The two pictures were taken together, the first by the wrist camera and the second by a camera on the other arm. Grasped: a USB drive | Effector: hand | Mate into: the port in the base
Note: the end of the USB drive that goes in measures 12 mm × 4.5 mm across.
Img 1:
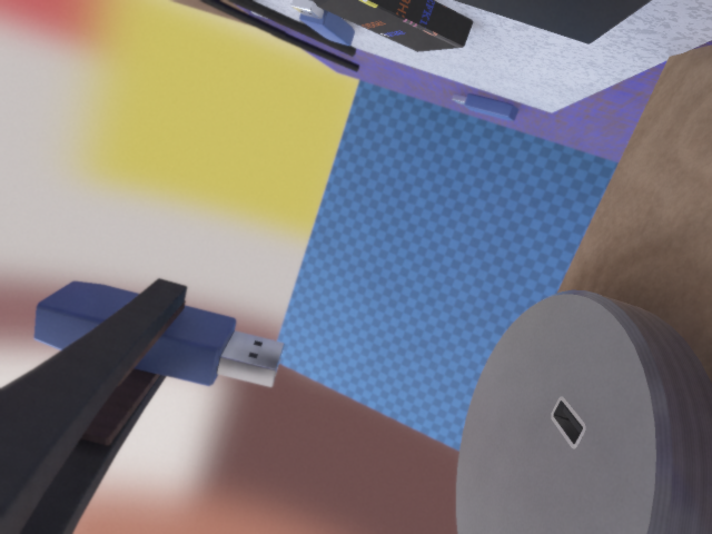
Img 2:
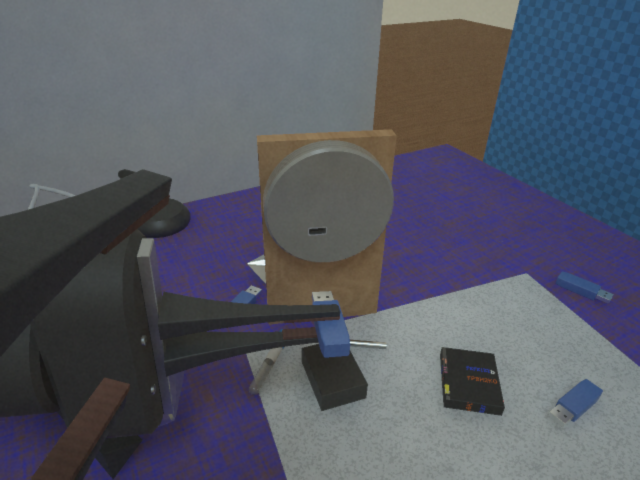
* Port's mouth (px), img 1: (567,421)
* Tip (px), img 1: (278,364)
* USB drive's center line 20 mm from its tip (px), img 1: (189,342)
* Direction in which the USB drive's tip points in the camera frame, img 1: [0.96, 0.26, 0.09]
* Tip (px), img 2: (321,294)
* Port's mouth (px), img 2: (317,231)
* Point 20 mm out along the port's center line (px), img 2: (321,246)
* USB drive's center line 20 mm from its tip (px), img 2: (327,315)
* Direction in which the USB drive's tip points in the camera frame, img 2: [-0.17, -0.51, 0.84]
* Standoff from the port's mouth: 74.4 mm
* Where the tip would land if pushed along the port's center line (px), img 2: (304,229)
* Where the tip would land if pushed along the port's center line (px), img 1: (581,452)
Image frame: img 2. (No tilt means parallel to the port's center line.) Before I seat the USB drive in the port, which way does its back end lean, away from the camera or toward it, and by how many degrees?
Toward the camera, by 3 degrees.
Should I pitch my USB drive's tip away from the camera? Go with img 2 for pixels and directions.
No.
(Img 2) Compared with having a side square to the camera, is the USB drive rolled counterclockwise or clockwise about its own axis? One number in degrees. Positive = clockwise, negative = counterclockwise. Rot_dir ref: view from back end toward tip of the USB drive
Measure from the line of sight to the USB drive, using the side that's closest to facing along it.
16
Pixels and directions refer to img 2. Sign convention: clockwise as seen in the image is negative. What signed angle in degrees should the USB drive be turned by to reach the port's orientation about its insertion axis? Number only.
3
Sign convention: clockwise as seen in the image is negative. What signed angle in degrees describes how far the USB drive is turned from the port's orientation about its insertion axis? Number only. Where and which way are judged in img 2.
-3
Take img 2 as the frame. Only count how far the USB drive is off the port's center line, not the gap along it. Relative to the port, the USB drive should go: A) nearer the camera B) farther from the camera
B
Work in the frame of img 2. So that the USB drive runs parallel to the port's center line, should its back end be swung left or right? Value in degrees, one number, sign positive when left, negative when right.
1
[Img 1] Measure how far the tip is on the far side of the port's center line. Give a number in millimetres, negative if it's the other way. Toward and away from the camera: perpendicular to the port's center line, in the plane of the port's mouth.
-7.5
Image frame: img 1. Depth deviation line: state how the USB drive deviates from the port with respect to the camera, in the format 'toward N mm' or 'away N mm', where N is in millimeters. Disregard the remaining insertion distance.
toward 7.5 mm
